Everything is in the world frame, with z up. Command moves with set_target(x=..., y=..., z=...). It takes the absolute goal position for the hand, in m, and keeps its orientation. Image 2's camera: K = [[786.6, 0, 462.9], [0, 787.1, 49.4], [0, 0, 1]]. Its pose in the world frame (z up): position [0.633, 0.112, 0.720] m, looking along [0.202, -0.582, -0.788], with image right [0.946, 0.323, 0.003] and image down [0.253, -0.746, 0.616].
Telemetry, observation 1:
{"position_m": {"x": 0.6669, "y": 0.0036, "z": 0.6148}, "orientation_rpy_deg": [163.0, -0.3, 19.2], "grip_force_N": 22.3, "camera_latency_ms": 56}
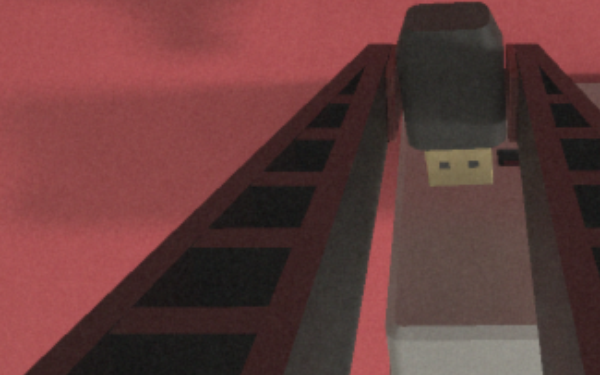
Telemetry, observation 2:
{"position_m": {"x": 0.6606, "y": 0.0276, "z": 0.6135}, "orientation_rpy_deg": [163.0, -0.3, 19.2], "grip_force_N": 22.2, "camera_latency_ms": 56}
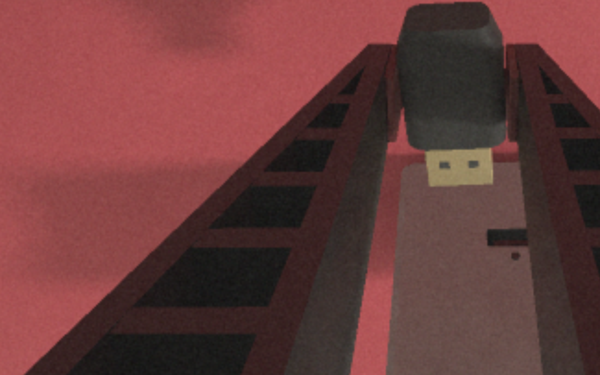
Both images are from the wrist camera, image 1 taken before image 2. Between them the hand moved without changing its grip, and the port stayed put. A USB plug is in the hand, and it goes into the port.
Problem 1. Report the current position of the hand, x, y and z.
{"x": 0.6606, "y": 0.0276, "z": 0.6135}

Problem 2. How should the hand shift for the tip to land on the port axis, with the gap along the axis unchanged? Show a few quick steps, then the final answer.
Now at {"x": 0.6606, "y": 0.0276, "z": 0.6135}
Move by {"x": 0.0108, "y": 0.0039, "z": -0.0127}
x: 0.6606 + 0.0108 = 0.6714
y: 0.0276 + 0.0039 = 0.0315
z: 0.6135 - 0.0127 = 0.6008
So: set_target(x=0.6714, y=0.0315, z=0.6008)
